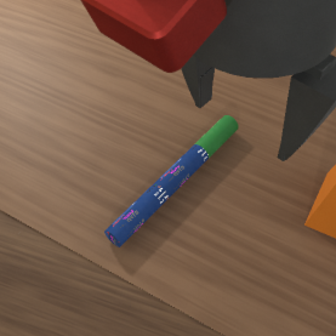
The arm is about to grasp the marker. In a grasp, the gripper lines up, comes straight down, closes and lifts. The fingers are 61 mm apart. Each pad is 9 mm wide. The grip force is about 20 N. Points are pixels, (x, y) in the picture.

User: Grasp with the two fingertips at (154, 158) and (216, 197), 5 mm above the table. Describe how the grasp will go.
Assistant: It's held firmly, and lifts cleanly.
